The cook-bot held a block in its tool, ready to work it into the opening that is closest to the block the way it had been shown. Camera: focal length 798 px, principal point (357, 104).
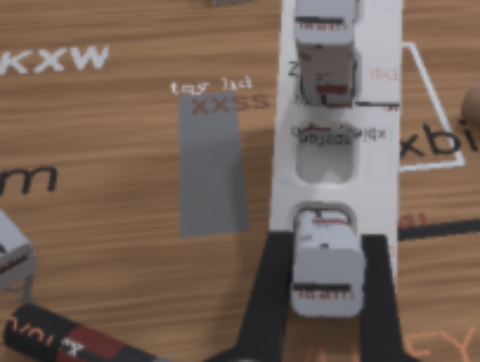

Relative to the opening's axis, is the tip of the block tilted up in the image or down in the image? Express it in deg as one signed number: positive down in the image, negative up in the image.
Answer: -11.1

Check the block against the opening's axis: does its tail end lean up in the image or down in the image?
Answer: down

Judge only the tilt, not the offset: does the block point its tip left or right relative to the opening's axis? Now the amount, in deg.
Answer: 2.8° left

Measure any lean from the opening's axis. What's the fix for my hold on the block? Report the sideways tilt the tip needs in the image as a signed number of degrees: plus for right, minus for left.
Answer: 2.8°

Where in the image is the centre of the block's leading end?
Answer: (320, 236)

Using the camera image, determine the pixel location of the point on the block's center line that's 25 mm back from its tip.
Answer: (323, 249)

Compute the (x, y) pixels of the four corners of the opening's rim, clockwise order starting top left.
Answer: (293, 206), (351, 208), (349, 267), (290, 265)

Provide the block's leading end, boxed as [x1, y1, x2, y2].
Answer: [294, 210, 347, 262]

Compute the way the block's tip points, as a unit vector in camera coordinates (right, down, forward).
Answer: [-0.07, 0.03, 1.00]

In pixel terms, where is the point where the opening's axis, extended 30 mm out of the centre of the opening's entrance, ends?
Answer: (318, 230)

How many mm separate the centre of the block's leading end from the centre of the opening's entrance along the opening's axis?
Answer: Can't tell exactly when looking along the axis: roughly 0 to 18 mm. A side view would help.

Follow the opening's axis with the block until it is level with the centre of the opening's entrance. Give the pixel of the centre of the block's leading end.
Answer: (321, 237)
